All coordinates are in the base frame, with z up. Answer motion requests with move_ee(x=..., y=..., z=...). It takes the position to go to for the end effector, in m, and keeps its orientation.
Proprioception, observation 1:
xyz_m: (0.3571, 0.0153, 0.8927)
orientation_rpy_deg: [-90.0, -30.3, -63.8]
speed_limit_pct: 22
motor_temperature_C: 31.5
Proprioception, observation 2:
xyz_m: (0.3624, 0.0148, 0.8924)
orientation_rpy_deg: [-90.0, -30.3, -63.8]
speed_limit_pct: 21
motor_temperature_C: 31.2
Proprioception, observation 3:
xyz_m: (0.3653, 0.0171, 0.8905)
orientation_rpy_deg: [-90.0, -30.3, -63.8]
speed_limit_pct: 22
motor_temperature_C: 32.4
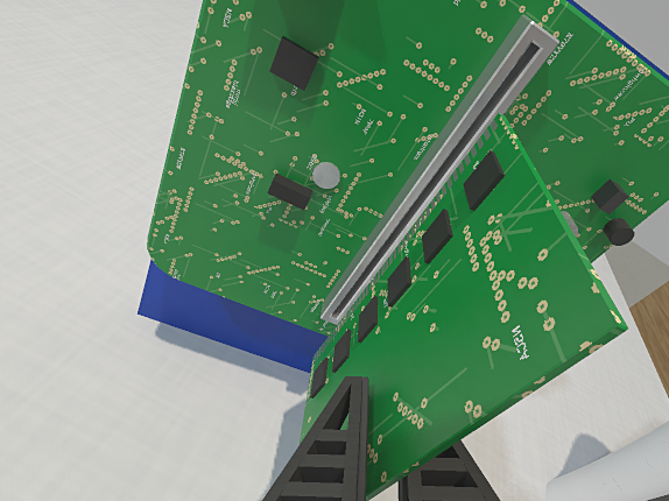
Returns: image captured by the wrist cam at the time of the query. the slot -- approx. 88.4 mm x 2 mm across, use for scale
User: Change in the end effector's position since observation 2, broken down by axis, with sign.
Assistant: (0.0029, 0.0023, -0.0019)
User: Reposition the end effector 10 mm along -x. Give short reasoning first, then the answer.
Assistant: Now at (0.3653, 0.0171, 0.8905)
Move by (-0.0100, 0.0000, 0.0000)
x: 0.3653 - 0.0100 = 0.3553
y: 0.0171 + 0.0000 = 0.0171
z: 0.8905 + 0.0000 = 0.8905
=> move_ee(x=0.3553, y=0.0171, z=0.8905)
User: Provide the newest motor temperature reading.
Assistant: 32.4 C
